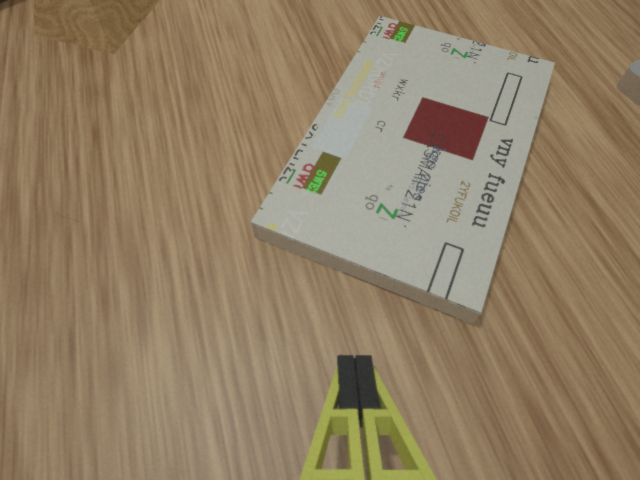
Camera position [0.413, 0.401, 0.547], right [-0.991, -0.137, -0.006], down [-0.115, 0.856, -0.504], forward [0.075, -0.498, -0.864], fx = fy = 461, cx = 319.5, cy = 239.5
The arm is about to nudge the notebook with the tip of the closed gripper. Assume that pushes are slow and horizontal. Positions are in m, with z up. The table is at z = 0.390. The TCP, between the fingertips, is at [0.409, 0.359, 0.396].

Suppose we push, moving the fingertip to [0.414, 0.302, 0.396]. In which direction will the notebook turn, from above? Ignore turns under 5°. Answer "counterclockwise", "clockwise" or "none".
clockwise

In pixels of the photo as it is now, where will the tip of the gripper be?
[355, 215]

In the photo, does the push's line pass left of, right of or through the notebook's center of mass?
Left of it

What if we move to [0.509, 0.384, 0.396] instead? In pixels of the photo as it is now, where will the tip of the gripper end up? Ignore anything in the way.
[29, 399]

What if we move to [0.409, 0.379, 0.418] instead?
[351, 413]

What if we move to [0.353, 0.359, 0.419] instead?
[563, 368]
